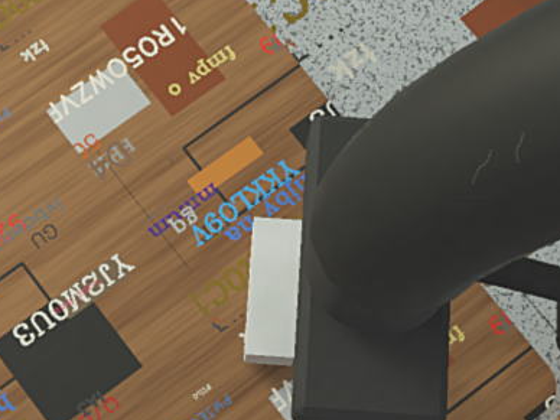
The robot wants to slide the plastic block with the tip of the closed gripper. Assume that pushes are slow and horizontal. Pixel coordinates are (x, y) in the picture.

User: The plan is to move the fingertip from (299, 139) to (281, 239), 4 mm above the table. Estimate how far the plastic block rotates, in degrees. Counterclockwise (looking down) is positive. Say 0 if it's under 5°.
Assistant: 0
